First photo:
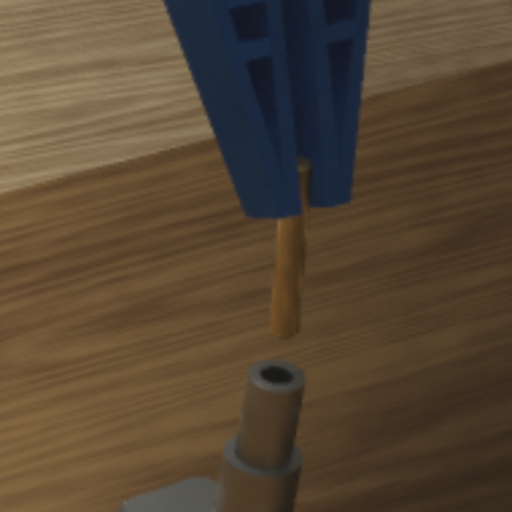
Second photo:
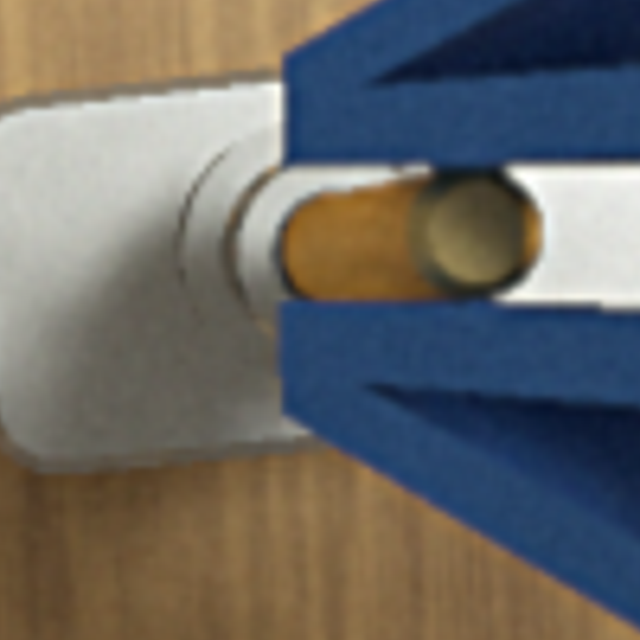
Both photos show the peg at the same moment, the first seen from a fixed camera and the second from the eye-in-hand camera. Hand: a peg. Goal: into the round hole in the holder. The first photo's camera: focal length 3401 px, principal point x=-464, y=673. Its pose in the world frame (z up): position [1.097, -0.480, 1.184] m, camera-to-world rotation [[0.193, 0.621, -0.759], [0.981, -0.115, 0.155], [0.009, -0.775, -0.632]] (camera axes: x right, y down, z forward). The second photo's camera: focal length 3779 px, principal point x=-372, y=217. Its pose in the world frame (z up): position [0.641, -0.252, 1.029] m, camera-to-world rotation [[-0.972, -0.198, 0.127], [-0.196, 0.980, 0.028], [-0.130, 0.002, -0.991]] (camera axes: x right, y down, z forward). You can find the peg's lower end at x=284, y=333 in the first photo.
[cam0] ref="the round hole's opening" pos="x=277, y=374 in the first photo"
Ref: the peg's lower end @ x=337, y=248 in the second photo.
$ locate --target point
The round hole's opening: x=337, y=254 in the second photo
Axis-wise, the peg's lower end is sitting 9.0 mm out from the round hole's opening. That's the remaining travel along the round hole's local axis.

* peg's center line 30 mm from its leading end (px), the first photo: x=296, y=178
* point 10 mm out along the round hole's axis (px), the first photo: x=285, y=326
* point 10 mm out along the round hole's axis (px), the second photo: x=349, y=257
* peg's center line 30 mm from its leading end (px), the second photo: x=462, y=234
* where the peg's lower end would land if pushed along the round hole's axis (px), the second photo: x=327, y=246
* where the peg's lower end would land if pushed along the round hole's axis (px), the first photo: x=276, y=376

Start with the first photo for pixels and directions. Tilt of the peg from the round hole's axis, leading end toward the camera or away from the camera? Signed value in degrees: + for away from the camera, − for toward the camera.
-4

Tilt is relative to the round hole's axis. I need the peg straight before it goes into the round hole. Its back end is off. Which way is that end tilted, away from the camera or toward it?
Away from the camera.

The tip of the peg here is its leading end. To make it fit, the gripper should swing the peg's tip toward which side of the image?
Left

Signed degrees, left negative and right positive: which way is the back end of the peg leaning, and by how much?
-5°
